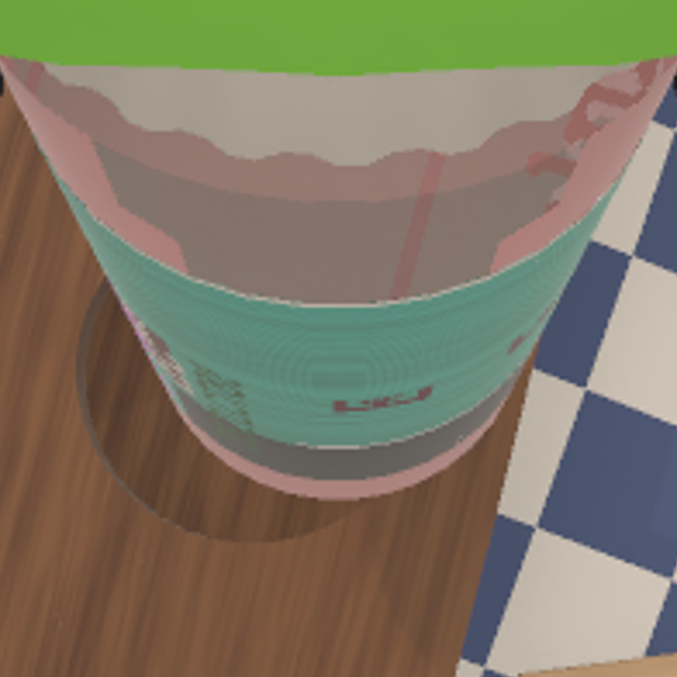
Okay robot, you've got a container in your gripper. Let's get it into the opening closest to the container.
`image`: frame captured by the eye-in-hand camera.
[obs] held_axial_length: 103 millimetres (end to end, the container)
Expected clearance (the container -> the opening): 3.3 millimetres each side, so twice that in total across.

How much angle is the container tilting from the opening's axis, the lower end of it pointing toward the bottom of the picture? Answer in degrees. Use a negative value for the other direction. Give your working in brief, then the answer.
Lower end at (338, 323)
50 mm back along its center line: (338, 144)
If it were straight, that would be at (339, 217)
The difference has a component of 73.7 px toward the top of the picture
At about 11.51 px/mm, that's 73.7 / 11.51 = 6.4 mm
Its rear end leans asin(6.4 / 50) = 7° that way, so its lower end points toward the bottom of the picture
Final answer: 7

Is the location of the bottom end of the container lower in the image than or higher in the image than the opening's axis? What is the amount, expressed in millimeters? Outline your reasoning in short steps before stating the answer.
Lower end at (338, 323), opening at (252, 365)
Gap along the axis ≈ 28.3 mm
Pushed straight in, it lands at (338, 358)
Its miss has a component of 6.3 px toward the top of the picture
Scale that way ≈ 7.01 px/mm
Offset = 6.3 / 7.01 = 0.9 mm
Final answer: Higher, 0.9 mm
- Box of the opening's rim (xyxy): [77, 195, 430, 541]
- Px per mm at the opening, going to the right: 7.1
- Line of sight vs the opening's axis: 9°
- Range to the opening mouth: 18.5 cm
